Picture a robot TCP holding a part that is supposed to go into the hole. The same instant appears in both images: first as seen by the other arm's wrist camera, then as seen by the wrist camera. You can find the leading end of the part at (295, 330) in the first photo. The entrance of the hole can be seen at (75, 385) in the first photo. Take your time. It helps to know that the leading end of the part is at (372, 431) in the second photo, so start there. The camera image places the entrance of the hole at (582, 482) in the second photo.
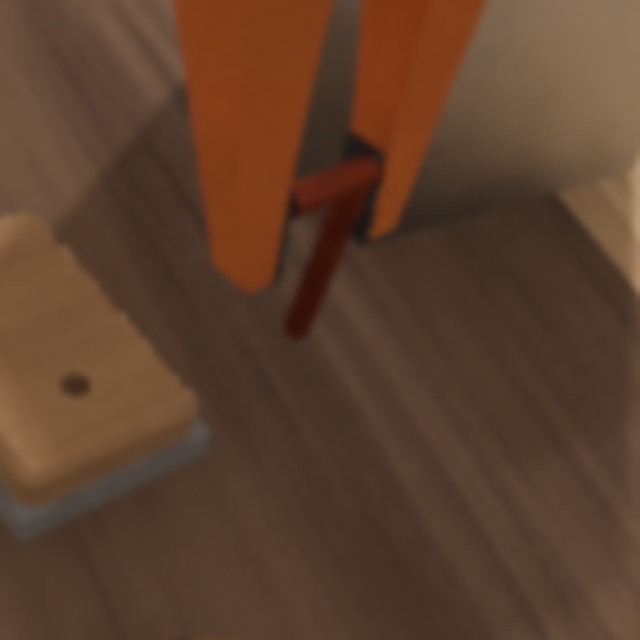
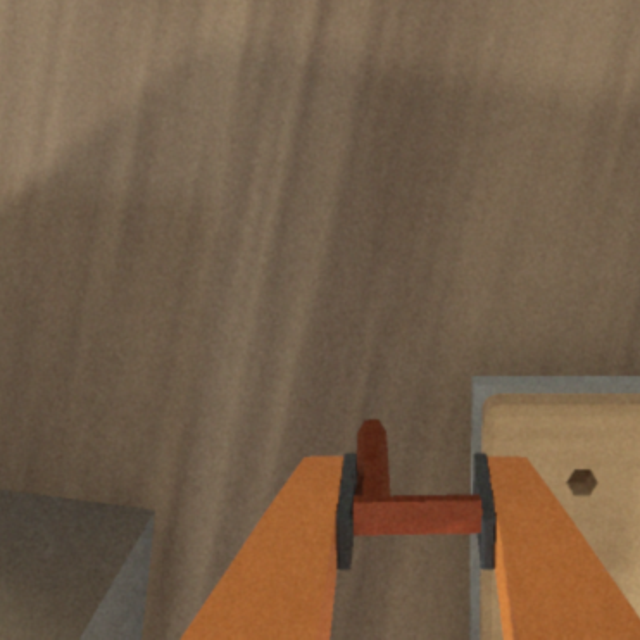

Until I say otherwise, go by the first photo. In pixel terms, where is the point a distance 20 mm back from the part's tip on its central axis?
(327, 251)
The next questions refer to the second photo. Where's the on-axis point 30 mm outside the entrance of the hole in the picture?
(621, 575)
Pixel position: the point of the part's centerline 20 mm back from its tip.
(372, 471)
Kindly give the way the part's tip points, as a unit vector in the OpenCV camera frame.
[-0.04, -0.06, 1.00]
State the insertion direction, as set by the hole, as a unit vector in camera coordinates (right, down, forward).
[0.00, -0.15, 0.99]
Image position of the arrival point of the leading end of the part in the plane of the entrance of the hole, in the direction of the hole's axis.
(373, 419)
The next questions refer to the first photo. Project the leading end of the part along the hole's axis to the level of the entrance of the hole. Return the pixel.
(287, 353)
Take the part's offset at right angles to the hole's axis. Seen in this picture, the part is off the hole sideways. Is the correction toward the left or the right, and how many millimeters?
Toward the left, 31.5 mm
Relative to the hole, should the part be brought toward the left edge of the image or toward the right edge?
It should be brought toward the left edge.
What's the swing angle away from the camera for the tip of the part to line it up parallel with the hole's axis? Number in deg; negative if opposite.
-5
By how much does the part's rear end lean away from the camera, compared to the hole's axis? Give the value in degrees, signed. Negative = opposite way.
-5
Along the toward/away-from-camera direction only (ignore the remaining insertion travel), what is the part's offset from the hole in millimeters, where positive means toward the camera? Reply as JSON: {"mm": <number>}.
{"mm": -17.6}
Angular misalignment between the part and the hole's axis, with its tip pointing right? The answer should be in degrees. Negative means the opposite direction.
-2
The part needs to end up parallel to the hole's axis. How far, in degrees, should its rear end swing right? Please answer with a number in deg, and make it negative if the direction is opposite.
-2
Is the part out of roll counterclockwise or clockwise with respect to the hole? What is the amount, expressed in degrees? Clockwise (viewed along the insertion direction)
0°
